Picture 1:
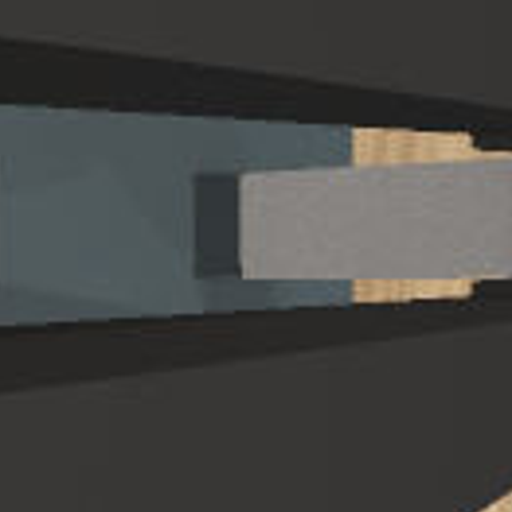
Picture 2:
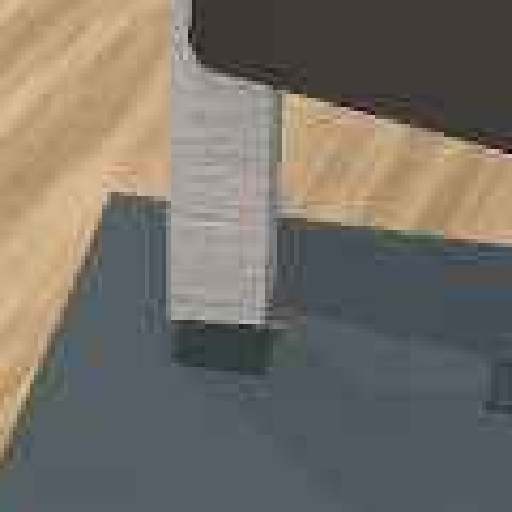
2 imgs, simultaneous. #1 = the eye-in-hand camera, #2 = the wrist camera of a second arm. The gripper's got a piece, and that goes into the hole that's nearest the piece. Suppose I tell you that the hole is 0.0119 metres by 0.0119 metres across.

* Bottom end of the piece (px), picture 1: (274, 226)
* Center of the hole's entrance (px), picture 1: (233, 225)
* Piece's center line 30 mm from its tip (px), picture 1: (499, 219)
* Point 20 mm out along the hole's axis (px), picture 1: (361, 226)
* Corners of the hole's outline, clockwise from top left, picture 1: (194, 171), (271, 174), (271, 277), (194, 281)
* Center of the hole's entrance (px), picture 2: (223, 342)
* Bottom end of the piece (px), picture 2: (222, 297)
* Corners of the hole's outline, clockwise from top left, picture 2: (183, 311), (279, 324), (265, 375), (166, 361)
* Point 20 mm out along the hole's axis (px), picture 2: (240, 190)
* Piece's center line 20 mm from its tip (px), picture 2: (226, 141)
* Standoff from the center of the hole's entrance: 0.006 m
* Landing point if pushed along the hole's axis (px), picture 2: (217, 341)
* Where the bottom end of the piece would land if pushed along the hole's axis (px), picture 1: (238, 226)
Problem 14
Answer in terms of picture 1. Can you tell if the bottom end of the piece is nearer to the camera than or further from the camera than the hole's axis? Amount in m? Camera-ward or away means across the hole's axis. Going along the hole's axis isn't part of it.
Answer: Further, 0.001 m
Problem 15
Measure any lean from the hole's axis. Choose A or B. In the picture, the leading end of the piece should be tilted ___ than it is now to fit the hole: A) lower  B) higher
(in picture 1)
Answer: B
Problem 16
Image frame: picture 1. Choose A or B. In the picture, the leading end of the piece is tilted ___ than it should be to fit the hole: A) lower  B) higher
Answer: A
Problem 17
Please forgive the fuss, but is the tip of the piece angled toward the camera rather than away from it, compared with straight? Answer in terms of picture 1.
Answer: Yes
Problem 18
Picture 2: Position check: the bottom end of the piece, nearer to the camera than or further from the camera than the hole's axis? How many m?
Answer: 0.000 m
